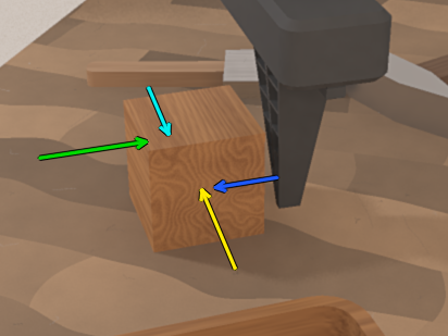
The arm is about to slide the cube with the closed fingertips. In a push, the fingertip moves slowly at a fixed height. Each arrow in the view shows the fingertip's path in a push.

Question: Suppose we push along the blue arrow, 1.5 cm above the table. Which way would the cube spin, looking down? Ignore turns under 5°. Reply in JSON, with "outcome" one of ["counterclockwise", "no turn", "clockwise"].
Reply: {"outcome": "no turn"}
